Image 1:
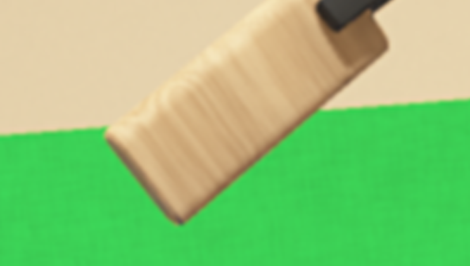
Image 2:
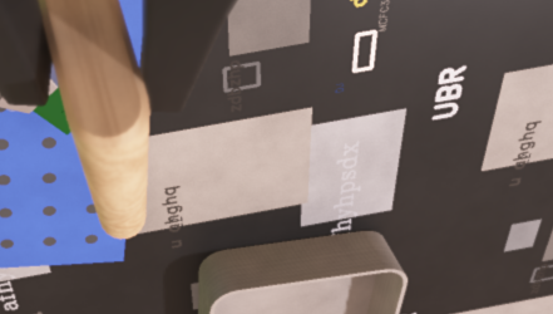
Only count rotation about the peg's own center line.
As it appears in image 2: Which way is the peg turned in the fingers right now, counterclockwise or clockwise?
counterclockwise
